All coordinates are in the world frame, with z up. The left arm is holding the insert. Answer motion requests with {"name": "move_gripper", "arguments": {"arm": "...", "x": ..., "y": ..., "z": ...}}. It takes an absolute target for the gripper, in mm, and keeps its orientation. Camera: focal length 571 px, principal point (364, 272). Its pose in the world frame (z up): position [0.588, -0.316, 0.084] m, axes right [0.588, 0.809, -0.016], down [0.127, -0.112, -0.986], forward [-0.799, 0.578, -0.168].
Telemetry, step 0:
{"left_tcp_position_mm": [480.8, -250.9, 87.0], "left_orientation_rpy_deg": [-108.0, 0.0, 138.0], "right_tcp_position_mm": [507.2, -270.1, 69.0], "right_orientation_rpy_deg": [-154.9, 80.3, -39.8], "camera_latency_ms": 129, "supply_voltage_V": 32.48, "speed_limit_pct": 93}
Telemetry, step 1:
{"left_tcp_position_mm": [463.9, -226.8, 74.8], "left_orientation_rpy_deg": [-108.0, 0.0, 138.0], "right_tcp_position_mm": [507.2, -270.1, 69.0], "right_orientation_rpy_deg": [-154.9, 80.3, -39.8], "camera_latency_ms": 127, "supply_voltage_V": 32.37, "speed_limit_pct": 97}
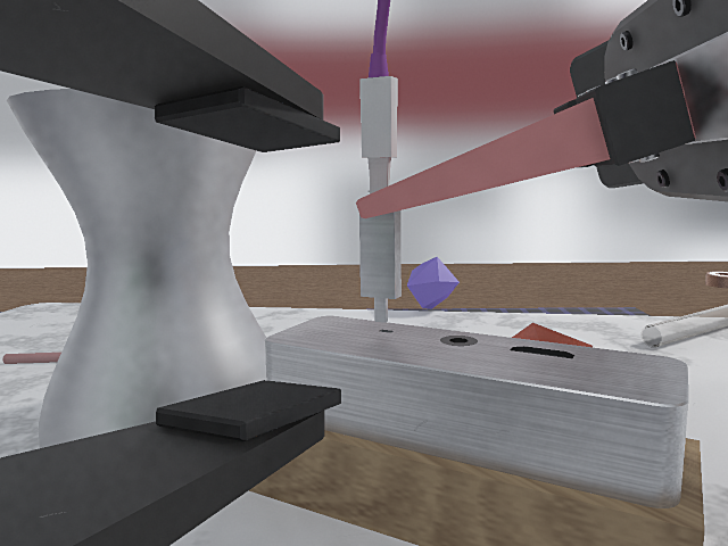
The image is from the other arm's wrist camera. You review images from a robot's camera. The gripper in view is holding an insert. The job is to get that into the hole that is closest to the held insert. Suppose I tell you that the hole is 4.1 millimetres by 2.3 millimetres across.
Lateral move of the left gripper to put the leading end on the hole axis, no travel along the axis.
{"name": "move_gripper", "arguments": {"arm": "left", "x": 464.7, "y": -225.8, "z": 74.8}}
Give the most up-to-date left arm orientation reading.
[-108.0, 0.0, 138.0]
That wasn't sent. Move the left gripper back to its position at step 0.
{"name": "move_gripper", "arguments": {"arm": "left", "x": 480.8, "y": -250.9, "z": 87.0}}
